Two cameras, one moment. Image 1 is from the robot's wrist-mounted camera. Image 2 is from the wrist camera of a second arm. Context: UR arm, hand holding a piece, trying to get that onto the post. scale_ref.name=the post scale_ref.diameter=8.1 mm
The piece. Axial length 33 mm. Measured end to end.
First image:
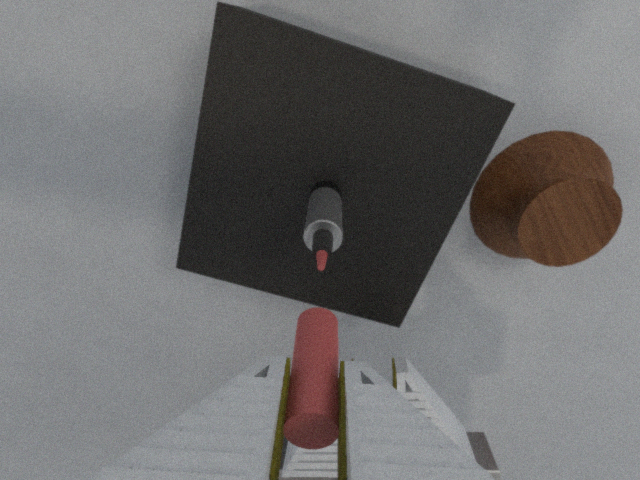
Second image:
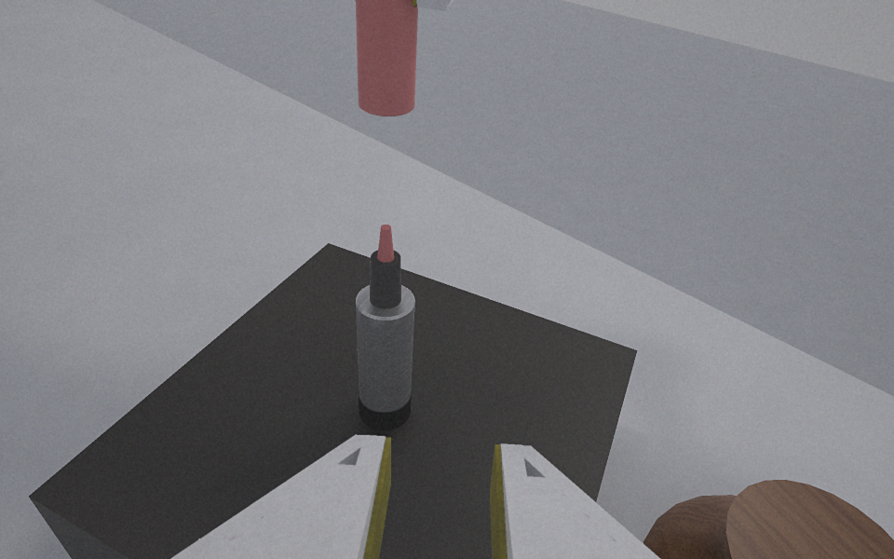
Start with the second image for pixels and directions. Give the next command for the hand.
It's lined up and straight, so slide it straight on.
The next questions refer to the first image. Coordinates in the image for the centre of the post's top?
(321, 267)
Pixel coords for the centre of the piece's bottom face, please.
(317, 323)
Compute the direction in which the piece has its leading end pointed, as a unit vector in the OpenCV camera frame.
[0.04, -0.47, 0.88]
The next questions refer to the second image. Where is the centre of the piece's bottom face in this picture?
(386, 106)
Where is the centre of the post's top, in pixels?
(385, 227)
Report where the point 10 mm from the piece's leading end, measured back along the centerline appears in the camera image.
(386, 54)
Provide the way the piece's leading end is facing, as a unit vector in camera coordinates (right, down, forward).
[-0.07, 0.79, 0.61]
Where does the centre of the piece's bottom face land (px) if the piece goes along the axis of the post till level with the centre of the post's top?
(385, 227)
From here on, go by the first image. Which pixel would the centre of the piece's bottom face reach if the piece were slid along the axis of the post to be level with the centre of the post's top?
(321, 267)
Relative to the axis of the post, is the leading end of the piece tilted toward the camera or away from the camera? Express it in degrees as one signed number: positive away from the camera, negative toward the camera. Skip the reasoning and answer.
0
